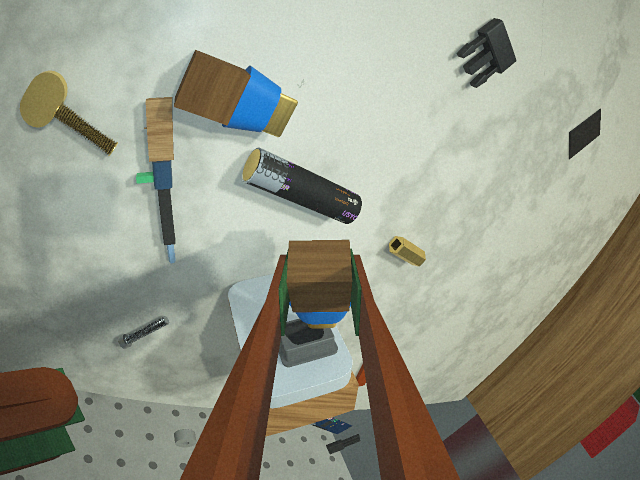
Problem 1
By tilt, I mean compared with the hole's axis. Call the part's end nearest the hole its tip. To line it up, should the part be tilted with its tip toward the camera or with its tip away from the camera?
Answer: Tilt it 15° with its tip toward the camera.
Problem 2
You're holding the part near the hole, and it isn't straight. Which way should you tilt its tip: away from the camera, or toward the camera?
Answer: toward
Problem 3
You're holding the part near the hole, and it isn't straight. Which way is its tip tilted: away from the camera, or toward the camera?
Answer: away
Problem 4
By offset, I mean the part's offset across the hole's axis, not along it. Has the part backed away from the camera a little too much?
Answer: Yes
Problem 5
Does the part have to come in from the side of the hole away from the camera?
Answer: Yes
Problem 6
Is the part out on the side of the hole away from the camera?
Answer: Yes
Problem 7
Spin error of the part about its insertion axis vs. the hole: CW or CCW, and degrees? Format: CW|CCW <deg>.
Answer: CW 20
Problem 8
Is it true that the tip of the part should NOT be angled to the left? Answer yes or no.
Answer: no
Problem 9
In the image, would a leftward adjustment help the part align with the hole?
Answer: Yes
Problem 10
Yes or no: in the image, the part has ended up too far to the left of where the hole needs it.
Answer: No
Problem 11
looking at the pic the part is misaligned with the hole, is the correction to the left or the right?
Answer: to the left
